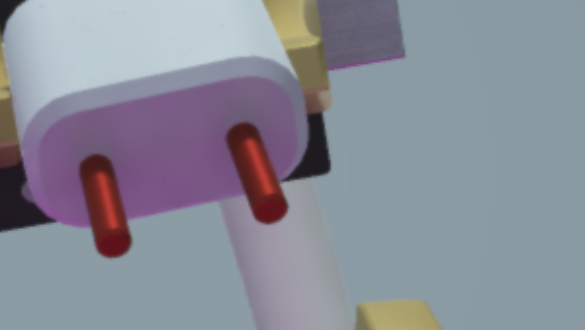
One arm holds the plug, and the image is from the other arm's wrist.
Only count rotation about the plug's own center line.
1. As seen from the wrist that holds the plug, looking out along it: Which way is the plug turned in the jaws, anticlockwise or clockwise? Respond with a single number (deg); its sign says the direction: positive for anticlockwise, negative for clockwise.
-2.7
